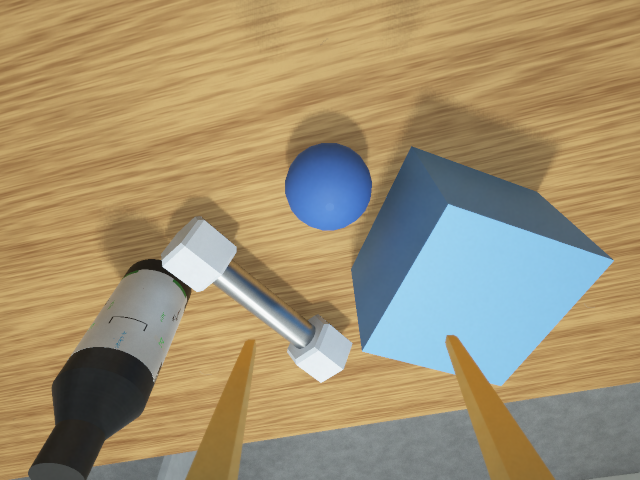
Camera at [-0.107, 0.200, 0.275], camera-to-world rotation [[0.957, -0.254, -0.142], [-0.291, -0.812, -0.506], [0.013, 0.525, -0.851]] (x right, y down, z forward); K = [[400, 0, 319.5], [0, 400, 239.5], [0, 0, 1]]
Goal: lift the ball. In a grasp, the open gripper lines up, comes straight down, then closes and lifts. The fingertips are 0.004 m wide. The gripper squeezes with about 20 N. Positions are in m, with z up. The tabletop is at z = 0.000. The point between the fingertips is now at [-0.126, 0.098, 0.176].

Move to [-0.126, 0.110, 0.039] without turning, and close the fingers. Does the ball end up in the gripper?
No

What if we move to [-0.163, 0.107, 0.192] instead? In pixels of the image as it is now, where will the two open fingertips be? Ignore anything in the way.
[128, 388] and [338, 383]

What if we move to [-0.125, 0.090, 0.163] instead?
[269, 331] and [440, 327]
